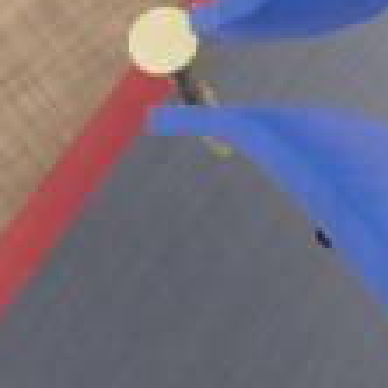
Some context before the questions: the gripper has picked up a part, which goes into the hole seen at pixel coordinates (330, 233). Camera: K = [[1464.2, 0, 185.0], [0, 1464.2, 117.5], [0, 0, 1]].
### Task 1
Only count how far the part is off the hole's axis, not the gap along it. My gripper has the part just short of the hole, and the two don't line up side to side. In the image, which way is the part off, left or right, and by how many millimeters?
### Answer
Left, 19.6 mm
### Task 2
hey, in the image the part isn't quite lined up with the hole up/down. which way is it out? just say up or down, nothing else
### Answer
up
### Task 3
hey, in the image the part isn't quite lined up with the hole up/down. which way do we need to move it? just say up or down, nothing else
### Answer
down
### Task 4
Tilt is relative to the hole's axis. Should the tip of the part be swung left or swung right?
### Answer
It should be swung left.
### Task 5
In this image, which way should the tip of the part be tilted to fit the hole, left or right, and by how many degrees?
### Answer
Left, 19 degrees
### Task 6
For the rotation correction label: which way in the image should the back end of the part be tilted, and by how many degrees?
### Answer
Right, 19°
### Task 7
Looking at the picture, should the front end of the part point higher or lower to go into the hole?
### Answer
higher
